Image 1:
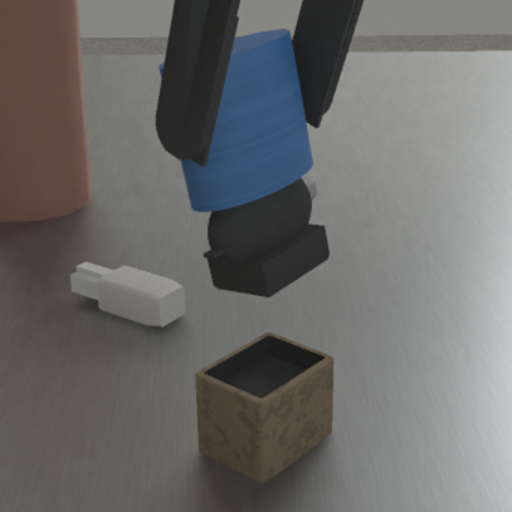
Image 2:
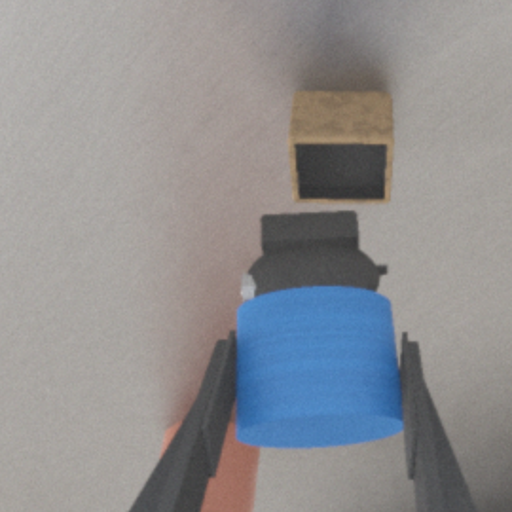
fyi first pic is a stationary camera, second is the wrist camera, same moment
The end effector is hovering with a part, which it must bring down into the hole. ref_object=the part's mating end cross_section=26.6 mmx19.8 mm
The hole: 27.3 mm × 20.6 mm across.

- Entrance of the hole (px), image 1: x=265, y=364
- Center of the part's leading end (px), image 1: x=273, y=273
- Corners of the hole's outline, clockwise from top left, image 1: x=202, y=372, x=269, y=334, x=326, y=357, x=261, y=399
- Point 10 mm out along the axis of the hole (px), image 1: x=265, y=332
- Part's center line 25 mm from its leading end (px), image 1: x=255, y=185
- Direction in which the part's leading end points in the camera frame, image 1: [0.17, 0.92, 0.36]
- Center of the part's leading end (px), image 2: x=310, y=234
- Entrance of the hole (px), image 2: x=341, y=172
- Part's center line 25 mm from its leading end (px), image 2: x=314, y=307
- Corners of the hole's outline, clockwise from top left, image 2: x=293, y=142, x=387, y=143, x=384, y=200, x=298, y=199
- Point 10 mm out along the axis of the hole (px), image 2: x=340, y=193
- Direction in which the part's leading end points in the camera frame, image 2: [-0.08, -0.89, 0.45]
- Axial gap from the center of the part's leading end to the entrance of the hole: 22.8 mm
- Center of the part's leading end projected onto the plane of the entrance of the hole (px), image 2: x=314, y=183
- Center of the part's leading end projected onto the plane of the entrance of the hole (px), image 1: x=273, y=348

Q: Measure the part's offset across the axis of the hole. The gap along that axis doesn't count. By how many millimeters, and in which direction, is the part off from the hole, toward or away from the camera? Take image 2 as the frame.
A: 4.9 mm away from the camera

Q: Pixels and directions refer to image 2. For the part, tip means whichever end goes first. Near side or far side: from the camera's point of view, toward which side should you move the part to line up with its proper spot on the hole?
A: Near side

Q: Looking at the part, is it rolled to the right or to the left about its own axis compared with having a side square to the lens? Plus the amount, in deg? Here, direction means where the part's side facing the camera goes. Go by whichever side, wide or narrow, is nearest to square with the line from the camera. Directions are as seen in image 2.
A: 1 degree left

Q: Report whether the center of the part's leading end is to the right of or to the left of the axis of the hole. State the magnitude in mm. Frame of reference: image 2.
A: 8.1 mm left

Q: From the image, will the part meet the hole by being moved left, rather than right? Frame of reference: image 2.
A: No

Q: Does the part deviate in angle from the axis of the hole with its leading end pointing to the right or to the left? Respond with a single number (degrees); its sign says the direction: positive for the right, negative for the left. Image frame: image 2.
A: -6

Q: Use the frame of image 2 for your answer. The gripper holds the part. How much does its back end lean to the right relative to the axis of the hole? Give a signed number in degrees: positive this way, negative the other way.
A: 6

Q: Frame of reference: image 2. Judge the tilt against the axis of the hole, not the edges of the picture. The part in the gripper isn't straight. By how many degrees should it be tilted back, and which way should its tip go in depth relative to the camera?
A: 9°, tip away from the camera

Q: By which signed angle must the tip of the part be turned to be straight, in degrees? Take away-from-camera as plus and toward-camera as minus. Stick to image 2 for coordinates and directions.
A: +9°

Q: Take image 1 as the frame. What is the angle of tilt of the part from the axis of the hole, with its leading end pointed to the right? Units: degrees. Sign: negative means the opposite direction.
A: 10
